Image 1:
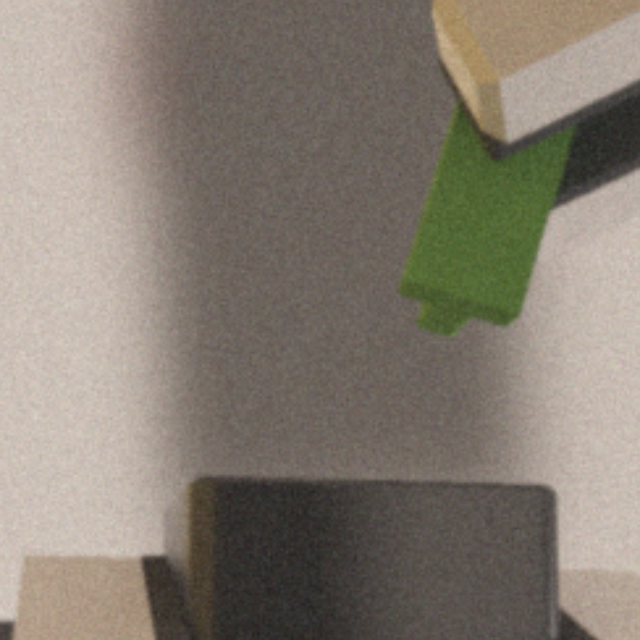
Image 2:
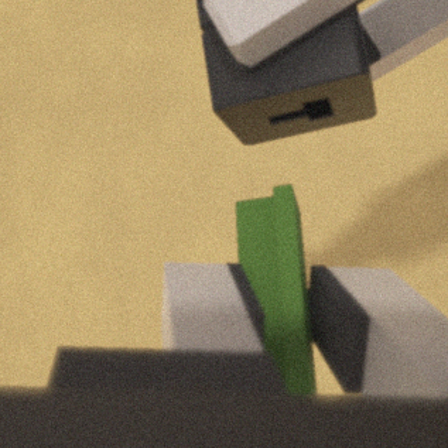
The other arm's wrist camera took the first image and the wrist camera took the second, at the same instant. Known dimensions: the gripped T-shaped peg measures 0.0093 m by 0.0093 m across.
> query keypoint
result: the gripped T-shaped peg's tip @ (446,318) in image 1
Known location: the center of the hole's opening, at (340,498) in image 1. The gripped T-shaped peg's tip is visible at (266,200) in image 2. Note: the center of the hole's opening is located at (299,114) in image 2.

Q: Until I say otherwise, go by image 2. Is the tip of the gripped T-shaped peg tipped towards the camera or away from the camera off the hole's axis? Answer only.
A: away
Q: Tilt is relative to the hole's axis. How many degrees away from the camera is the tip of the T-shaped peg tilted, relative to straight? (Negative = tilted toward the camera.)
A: 17°
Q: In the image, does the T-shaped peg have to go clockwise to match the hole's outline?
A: No.
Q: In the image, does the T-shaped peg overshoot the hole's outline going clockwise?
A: Yes.
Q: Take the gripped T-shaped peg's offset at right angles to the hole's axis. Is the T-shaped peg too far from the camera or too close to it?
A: Too close to the camera, by 9.1 mm.
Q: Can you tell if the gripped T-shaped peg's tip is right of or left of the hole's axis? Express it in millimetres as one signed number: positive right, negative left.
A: -7.5
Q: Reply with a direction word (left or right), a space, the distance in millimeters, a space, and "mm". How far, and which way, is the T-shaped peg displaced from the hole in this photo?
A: left 7.5 mm
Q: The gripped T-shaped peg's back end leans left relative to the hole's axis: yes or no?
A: yes
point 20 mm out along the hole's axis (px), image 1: (340,241)
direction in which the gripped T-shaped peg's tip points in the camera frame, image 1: [-0.32, 0.94, -0.15]
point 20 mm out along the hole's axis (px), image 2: (319,229)
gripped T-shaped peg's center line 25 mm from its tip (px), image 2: (277,356)
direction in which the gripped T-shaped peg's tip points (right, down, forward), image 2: [0.01, -0.90, 0.44]
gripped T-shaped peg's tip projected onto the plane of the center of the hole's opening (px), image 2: (250,106)
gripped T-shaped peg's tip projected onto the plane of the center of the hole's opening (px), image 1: (448,509)
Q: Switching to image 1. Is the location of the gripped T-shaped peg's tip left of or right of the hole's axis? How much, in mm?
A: right, 8.2 mm
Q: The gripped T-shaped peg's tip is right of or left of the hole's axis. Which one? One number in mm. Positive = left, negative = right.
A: -8.2
